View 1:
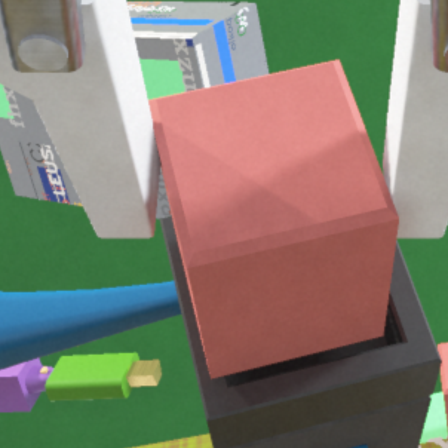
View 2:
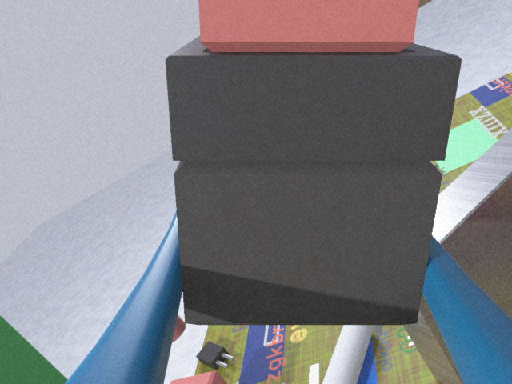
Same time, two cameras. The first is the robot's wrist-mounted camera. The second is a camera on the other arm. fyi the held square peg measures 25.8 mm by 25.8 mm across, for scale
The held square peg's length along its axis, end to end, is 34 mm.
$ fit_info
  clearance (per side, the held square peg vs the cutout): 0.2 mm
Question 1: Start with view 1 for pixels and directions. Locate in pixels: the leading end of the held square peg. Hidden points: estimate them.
[276, 285]

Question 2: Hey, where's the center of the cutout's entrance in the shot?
[294, 285]

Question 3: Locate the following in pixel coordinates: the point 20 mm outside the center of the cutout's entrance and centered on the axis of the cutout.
[293, 214]

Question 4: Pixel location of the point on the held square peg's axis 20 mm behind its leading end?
[271, 214]

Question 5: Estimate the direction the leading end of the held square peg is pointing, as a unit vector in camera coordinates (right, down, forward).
[0.00, 0.52, 0.86]

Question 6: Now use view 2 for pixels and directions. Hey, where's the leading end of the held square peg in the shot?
[297, 43]

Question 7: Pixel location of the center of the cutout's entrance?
[300, 42]

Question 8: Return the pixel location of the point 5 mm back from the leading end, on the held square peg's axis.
[298, 6]

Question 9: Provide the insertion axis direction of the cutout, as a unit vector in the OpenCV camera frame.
[0.00, 0.92, 0.39]

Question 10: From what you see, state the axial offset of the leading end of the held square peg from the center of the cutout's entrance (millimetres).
0.2

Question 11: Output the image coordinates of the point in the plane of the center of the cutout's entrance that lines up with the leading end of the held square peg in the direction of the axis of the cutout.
[297, 44]

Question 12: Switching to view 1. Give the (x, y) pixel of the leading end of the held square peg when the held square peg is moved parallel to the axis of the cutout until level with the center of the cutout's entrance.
[276, 286]

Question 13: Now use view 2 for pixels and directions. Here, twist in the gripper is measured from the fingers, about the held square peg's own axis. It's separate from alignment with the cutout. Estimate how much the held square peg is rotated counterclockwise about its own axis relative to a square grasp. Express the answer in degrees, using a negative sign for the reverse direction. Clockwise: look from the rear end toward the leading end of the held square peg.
15

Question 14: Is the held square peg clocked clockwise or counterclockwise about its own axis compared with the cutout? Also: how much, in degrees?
0°

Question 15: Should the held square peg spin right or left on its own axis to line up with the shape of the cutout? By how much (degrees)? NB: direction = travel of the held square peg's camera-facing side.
0°

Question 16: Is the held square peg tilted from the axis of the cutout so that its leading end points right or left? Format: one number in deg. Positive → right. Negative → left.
0

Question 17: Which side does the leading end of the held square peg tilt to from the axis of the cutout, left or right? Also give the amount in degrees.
0°

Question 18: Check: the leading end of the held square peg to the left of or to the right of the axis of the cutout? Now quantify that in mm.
0.4 mm left

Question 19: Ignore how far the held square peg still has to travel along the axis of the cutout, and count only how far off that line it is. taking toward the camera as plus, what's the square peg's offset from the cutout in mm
+2.8 mm

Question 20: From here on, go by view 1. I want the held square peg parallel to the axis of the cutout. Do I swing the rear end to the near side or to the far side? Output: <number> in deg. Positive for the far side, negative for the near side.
0
